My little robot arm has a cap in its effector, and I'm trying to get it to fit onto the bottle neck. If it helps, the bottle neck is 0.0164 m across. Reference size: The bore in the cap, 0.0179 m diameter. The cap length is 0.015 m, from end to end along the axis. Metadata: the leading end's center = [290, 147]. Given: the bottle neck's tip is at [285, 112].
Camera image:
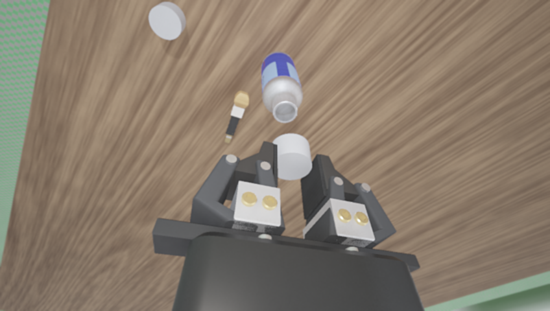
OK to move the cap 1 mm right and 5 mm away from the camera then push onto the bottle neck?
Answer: Not yet. That move goes the wrong way. Swing the cap's back end 4 degrees right and 3 degrees toward the camera, pivoting on its leading end. Move the cap 1 mm right and 5 mm toward the camera. Then push it straight on.
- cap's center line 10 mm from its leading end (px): [290, 160]
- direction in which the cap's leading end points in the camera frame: [0.00, -0.72, 0.70]
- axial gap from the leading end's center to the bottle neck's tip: 31 mm
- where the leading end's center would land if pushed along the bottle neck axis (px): [285, 119]
